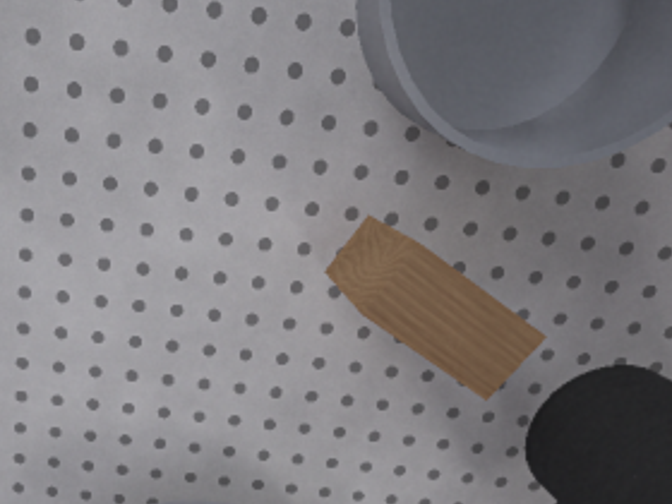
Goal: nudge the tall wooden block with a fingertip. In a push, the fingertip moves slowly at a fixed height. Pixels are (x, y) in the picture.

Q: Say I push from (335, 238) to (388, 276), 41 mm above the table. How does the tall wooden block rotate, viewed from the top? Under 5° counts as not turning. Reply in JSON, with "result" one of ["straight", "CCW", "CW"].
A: {"result": "straight"}

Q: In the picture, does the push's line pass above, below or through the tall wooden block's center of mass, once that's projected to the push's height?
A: Through it

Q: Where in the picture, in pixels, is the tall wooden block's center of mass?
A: (422, 300)

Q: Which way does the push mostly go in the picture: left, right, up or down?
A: right
